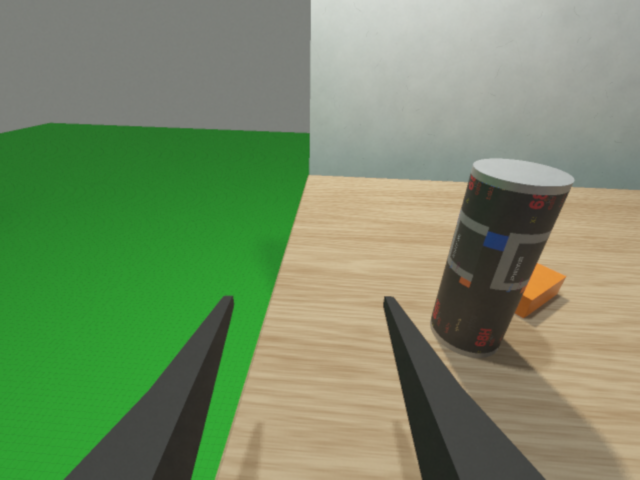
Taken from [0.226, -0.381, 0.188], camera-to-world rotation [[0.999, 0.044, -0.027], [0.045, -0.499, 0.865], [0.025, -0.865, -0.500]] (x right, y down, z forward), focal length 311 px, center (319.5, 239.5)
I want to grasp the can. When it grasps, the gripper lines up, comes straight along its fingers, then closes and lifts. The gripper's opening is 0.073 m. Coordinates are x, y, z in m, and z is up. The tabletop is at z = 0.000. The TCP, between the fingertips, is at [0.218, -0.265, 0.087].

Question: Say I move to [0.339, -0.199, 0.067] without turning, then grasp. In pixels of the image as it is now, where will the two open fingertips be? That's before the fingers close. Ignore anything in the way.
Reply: [438, 266] and [542, 267]

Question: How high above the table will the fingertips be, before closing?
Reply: 0.067 m

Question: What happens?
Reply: It's held firmly, and lifts cleanly.

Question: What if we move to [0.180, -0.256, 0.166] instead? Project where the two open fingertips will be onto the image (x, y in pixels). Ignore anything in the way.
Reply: [119, 121] and [309, 125]

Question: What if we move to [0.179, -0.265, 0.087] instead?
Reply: [155, 295] and [305, 296]

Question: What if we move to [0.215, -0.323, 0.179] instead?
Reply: [67, 114] and [477, 124]

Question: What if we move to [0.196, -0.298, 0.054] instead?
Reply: [172, 402] and [335, 401]

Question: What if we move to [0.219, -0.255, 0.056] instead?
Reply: [247, 331] and [376, 331]

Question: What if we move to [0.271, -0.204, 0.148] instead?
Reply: [348, 145] and [478, 148]

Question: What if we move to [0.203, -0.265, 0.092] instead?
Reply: [203, 289] and [355, 290]

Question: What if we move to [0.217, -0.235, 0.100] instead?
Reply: [244, 244] and [377, 246]
